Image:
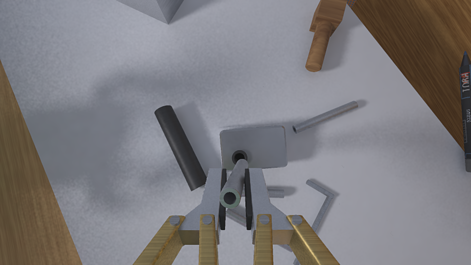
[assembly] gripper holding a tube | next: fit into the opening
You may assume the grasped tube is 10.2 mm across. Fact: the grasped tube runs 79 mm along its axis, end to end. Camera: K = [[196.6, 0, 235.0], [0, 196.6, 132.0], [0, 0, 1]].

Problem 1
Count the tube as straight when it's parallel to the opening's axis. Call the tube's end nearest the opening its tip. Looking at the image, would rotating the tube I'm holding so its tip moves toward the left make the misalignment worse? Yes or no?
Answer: No
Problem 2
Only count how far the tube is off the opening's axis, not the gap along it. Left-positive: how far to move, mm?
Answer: 1.6 mm
